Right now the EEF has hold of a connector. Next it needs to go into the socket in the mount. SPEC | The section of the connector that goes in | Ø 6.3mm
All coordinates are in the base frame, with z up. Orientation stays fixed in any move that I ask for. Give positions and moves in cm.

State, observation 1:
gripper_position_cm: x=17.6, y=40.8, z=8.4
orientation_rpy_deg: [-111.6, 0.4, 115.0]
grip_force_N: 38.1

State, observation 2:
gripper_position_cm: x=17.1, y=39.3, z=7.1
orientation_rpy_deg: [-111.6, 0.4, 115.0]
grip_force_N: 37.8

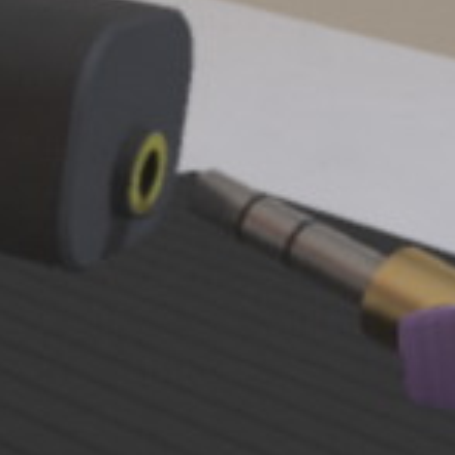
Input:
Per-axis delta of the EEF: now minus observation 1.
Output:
x=-0.5, y=-1.5, z=-1.3
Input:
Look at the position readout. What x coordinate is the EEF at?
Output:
17.1 cm
